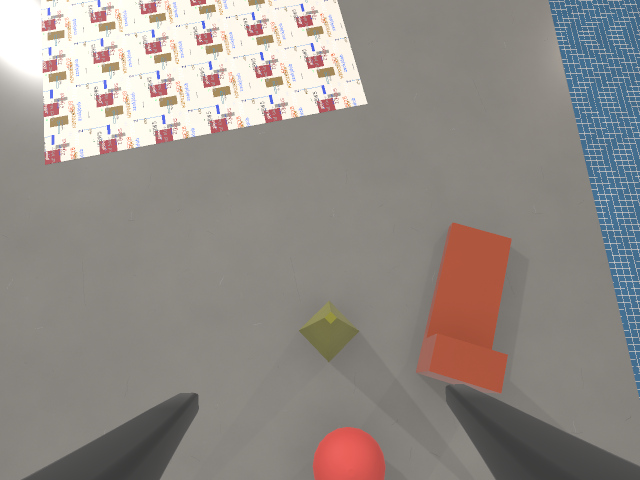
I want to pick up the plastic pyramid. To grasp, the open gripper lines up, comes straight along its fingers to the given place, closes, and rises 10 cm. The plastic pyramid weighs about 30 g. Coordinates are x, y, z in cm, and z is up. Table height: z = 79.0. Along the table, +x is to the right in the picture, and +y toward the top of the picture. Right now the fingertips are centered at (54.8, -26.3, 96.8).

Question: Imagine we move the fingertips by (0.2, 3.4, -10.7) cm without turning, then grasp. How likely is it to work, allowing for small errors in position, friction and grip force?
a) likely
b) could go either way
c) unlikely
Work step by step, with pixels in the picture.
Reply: Open fingertips: (252, 338) and (399, 333)
Their height above the table: 7.1 cm
Way in: clear.
Between the pads: nothing. They close 0.6 cm short of it.
Answer: c

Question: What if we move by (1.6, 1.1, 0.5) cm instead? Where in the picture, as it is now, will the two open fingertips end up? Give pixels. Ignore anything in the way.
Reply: (240, 371) and (489, 363)

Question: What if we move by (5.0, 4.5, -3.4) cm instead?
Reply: (330, 297) and (523, 291)
